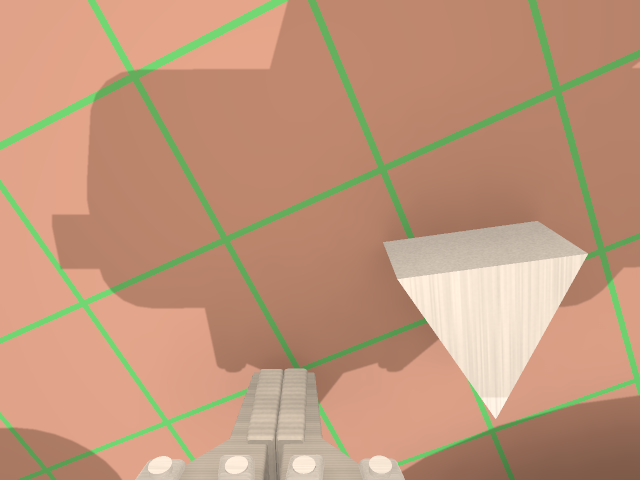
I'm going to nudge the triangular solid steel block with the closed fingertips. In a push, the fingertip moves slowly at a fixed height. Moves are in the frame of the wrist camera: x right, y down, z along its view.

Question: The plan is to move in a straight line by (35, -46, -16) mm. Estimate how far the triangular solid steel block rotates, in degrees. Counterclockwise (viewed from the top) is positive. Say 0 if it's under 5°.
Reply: -44

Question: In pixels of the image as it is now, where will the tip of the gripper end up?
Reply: (422, 235)

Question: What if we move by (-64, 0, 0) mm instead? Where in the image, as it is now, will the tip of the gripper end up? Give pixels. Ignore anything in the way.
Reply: (54, 400)

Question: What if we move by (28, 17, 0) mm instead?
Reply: (387, 461)
